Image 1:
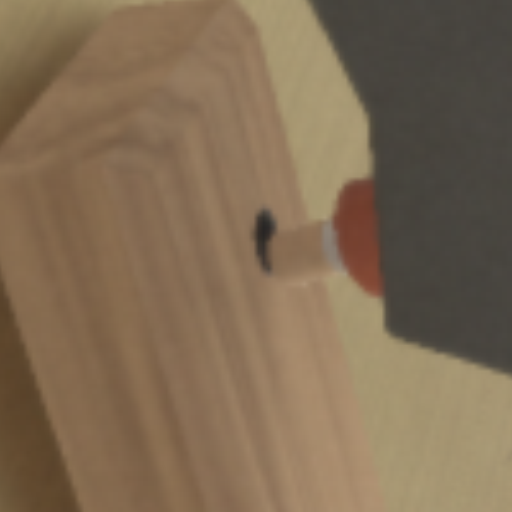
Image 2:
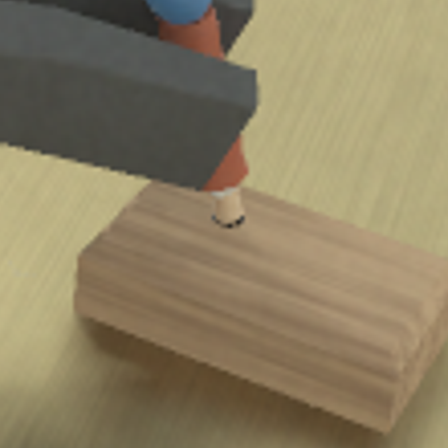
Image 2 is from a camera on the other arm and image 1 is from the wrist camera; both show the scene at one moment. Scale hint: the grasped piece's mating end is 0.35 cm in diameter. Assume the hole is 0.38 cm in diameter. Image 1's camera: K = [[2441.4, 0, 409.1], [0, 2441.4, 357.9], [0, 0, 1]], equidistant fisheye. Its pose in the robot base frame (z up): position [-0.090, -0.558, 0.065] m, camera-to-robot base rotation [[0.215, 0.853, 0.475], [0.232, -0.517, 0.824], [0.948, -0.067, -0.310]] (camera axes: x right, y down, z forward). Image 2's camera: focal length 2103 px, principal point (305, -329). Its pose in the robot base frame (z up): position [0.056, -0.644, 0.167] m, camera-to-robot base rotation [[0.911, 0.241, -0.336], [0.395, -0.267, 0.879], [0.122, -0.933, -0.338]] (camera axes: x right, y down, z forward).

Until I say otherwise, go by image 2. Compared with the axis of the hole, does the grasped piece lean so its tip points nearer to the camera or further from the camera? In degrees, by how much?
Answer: 4° further
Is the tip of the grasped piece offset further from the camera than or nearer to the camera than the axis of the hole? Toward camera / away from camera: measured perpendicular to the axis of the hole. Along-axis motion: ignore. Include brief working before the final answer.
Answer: Image 2: tip at (228, 214), hole at (227, 217)
Image 1: tip at (284, 258), hole at (267, 241)
Let g be the gap along the axis, d the offset away from image 2's camera, and s the offset to the right in image 2
s ≈ 0.1 mm
In image 2 it looks 0.3 mm out along the axis: 0.82 g + 0.57 d = 0.3
In image 1 it looks 1.2 mm across the axis (down is positive): -0.74 d + 0.67 s = 1.2
Solving: g = 1.4 mm, d = -1.5 mm
Answer: nearer
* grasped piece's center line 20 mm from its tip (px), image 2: (200, 83)
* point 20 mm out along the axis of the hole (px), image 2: (245, 81)
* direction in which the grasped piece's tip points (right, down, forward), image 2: [0.16, 0.90, 0.39]
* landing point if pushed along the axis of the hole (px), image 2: (227, 224)
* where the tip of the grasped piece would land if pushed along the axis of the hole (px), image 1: (263, 260)
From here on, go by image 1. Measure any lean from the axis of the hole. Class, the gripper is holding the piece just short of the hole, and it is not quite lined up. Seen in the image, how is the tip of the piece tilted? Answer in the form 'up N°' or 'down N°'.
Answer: down 7°
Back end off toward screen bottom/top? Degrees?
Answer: Toward screen top, 7°
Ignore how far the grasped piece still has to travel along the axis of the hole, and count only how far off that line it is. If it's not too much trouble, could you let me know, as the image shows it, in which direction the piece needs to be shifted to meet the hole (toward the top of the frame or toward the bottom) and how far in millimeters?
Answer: Toward the top of the frame, 1.2 mm
